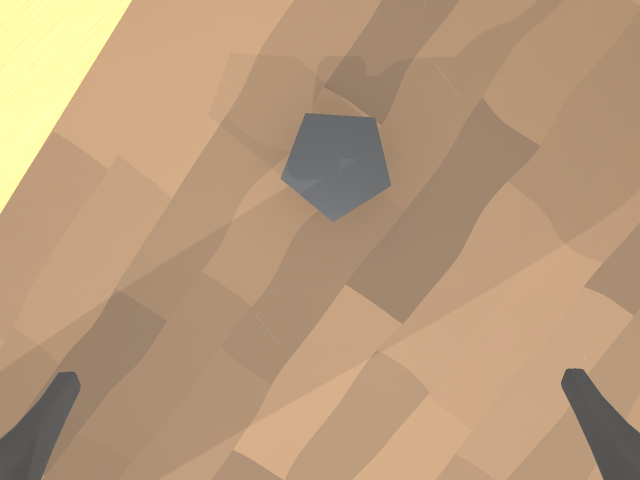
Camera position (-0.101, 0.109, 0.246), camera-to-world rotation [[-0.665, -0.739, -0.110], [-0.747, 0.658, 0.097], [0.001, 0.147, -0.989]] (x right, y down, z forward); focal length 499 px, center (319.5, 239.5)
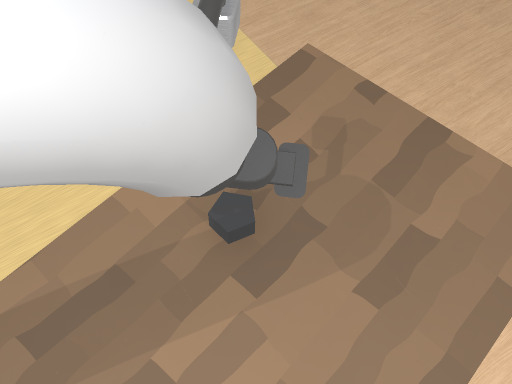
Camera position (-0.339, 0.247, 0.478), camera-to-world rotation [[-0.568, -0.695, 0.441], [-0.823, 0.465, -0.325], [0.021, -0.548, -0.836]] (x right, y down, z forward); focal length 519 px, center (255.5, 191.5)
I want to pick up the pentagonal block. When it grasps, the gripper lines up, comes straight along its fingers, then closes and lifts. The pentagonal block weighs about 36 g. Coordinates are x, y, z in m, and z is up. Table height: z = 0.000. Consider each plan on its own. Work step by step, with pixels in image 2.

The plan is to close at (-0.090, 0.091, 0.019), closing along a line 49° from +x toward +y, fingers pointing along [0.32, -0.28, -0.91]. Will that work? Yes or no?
Open fingertips: (187, 192) and (280, 202)
Their height above the table: 0.019 m
Way in: clear.
The fingers overlap it by 0.008 m from their tips.
Width at the pads: 0.034 m
Once gripped, the pads press on it about 20° from head-on.
Weight: about 36 g
Center of mass: (233, 216)
The pads can hold that.
Answer: Yes

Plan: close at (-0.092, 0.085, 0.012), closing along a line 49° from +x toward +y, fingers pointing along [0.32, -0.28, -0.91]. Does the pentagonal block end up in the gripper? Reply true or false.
Open fingertips: (194, 194) and (286, 204)
Their height above the table: 0.012 m
Way in: clear.
The fingers overlap it by 0.016 m from their tips.
Width at the pads: 0.034 m
Once gripped, the pads press on it about 20° from head-on.
Weight: about 36 g
Center of mass: (233, 216)
The pads can hold that.
Answer: true
